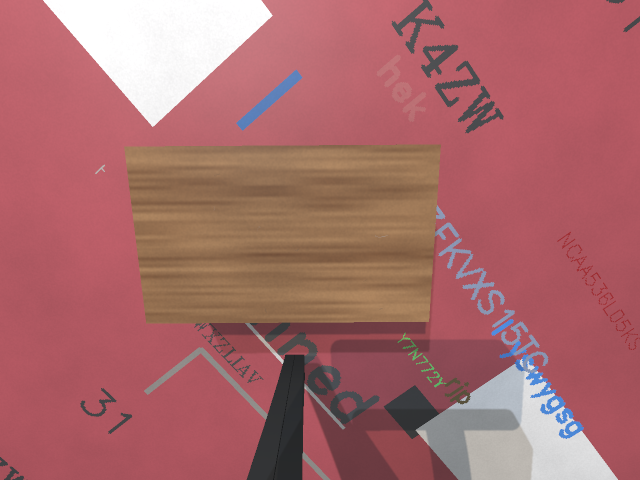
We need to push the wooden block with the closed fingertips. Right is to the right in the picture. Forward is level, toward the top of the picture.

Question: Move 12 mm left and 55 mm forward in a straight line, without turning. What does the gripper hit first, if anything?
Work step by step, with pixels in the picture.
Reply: Path of the gripper's tip: (295, 363) to (261, 227)
Height above the table: 14 mm to 14 mm
After 22 mm, a finger hits the wooden block at (274, 321).
Answer: The wooden block
